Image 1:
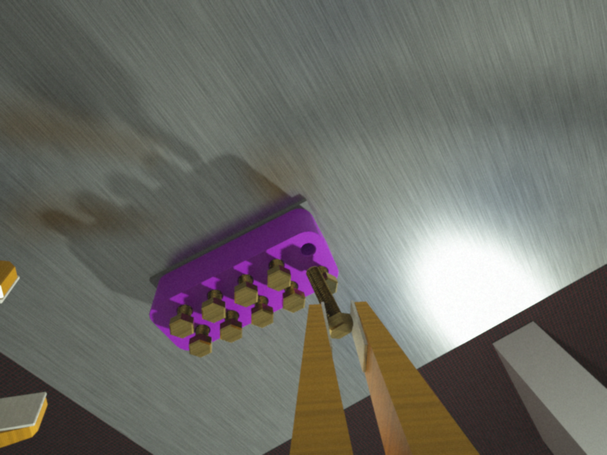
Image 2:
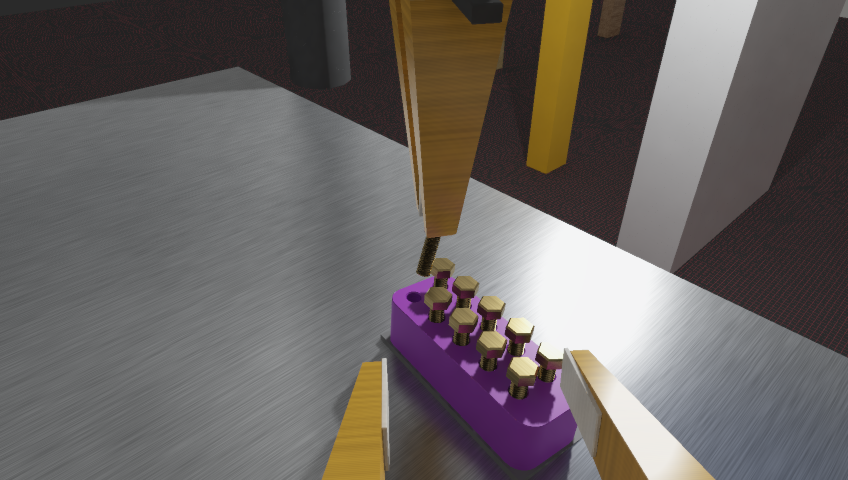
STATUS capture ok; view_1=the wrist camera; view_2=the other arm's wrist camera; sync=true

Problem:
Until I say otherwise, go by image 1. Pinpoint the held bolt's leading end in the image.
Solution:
(312, 271)

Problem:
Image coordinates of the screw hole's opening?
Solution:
(308, 249)

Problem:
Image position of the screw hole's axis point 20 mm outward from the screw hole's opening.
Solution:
(314, 270)

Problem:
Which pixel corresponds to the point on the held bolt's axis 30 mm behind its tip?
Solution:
(334, 316)

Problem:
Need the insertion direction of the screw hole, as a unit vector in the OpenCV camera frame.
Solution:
[-0.16, -0.47, 0.87]

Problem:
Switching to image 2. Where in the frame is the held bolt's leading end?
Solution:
(422, 273)

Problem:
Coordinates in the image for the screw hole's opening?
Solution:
(414, 296)

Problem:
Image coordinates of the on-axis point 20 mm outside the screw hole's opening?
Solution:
(416, 266)

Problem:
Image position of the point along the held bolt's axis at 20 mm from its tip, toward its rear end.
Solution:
(432, 239)

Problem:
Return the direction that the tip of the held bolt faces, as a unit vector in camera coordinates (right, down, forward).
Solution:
[-0.25, 0.92, 0.31]

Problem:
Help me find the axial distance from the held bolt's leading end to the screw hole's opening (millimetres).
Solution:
15.3 mm

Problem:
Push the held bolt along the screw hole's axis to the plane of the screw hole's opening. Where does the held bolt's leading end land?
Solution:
(421, 296)

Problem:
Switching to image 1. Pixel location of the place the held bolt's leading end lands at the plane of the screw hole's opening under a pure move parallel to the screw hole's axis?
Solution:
(307, 255)

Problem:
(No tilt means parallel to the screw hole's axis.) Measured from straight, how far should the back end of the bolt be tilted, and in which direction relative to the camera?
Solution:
16°, toward the camera

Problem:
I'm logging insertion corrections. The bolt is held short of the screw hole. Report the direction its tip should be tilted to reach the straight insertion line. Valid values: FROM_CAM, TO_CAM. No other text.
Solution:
FROM_CAM

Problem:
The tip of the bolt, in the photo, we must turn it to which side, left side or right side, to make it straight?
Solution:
right

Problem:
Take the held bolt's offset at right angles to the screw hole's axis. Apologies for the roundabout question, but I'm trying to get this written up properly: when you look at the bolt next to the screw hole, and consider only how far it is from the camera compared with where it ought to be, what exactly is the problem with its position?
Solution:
It's too far from the camera

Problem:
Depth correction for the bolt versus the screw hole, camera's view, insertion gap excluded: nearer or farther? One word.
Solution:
nearer

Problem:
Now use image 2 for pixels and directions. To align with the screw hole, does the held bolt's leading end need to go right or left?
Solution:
left

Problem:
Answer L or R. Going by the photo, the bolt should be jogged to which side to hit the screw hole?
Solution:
L

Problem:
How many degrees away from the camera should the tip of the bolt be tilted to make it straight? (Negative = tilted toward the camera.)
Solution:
13°
